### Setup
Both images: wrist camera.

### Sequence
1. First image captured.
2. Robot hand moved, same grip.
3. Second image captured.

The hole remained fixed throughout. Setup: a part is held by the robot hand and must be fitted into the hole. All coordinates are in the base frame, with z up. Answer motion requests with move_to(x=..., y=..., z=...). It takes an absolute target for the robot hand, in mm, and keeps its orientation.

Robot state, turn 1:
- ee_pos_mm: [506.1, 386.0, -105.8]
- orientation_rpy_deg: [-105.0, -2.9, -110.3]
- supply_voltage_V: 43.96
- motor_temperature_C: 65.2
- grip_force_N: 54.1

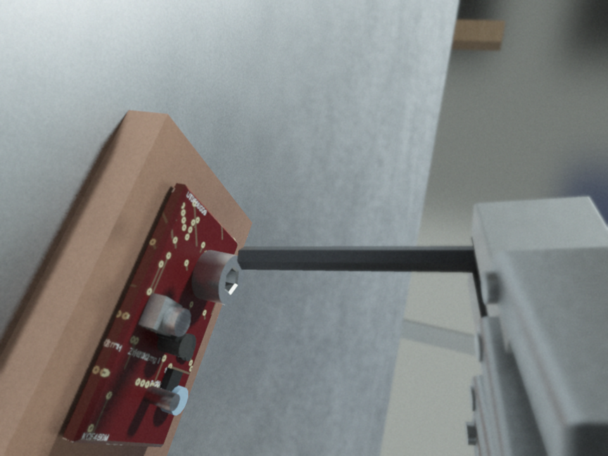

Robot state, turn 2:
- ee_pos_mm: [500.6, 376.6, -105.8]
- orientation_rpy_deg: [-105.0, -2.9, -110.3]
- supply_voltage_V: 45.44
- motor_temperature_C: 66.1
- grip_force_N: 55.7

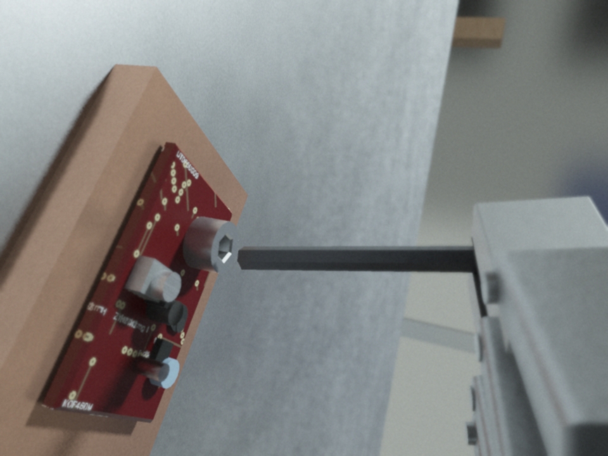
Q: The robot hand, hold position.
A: move_to(x=500.6, y=376.6, z=-105.8)
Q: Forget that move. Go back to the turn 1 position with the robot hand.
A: move_to(x=506.1, y=386.0, z=-105.8)
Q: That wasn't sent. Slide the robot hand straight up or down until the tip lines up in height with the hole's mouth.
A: move_to(x=500.6, y=376.6, z=-111.3)
